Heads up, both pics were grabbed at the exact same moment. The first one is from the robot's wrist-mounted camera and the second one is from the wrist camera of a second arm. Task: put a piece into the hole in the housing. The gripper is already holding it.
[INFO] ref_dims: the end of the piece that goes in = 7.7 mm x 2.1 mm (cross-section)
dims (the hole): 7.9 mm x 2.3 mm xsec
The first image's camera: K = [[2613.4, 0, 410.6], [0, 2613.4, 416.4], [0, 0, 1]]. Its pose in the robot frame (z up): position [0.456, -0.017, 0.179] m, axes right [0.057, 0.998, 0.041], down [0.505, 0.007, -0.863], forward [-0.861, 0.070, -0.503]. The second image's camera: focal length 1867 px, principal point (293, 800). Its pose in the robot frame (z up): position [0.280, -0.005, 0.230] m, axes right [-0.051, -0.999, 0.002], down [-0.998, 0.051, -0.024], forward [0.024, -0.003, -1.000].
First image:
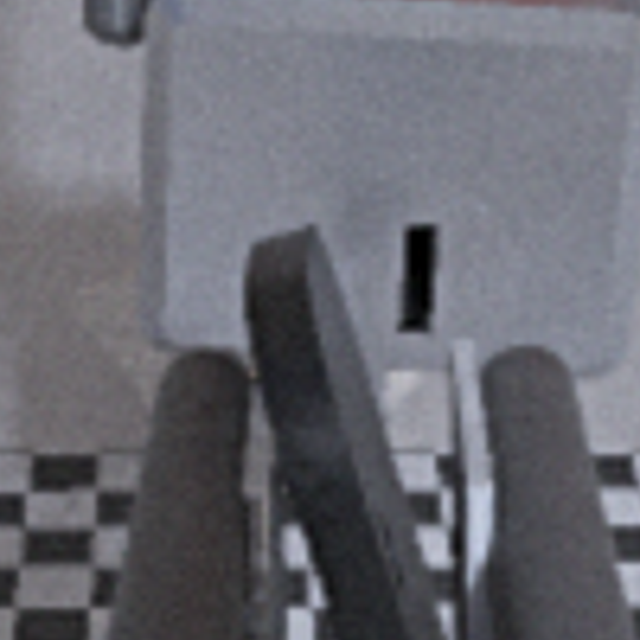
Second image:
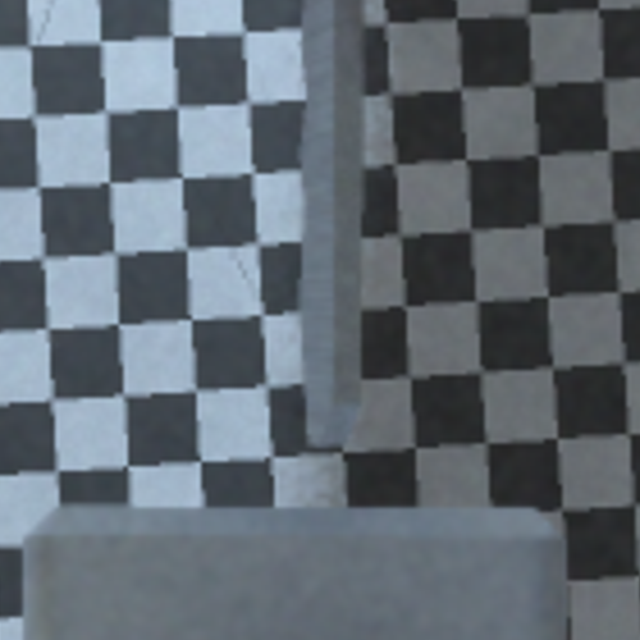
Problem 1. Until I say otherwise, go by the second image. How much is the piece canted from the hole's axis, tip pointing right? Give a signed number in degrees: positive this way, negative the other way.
0

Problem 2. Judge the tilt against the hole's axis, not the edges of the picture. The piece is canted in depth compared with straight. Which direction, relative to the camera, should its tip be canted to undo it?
Toward the camera

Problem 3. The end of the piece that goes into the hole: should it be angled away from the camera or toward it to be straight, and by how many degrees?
Toward the camera, 12°

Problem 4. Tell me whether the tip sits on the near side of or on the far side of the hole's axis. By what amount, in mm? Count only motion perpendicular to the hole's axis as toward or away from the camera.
near side, 0.4 mm

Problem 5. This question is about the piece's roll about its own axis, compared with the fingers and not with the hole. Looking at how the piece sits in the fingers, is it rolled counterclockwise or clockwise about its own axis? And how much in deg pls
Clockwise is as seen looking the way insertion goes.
counterclockwise, 16°

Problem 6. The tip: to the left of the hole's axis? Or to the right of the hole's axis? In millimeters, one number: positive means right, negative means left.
3.9

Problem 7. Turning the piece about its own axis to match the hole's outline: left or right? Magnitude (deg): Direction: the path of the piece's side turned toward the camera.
left, 20°

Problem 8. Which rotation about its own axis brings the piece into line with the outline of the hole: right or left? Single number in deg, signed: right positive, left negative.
-20
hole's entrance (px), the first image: (418, 279)
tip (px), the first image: (358, 309)
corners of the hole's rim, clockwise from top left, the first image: (405, 223), (440, 225), (431, 334), (397, 332)
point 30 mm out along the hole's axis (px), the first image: (421, 491)
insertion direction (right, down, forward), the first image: [0.00, -0.44, 0.90]
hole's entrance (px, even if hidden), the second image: (270, 534)
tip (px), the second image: (327, 445)
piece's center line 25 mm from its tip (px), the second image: (328, 62)
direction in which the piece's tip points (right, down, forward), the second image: [0.00, 0.97, 0.25]
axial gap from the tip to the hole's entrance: 6.1 mm
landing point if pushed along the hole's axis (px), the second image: (326, 534)
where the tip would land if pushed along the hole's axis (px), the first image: (360, 272)

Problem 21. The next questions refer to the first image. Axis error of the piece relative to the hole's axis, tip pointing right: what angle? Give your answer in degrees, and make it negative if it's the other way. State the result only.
-1

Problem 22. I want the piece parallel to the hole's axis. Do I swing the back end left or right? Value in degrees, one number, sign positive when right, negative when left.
-1

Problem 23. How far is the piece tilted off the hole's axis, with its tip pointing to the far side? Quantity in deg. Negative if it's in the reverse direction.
12

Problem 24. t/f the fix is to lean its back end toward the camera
false
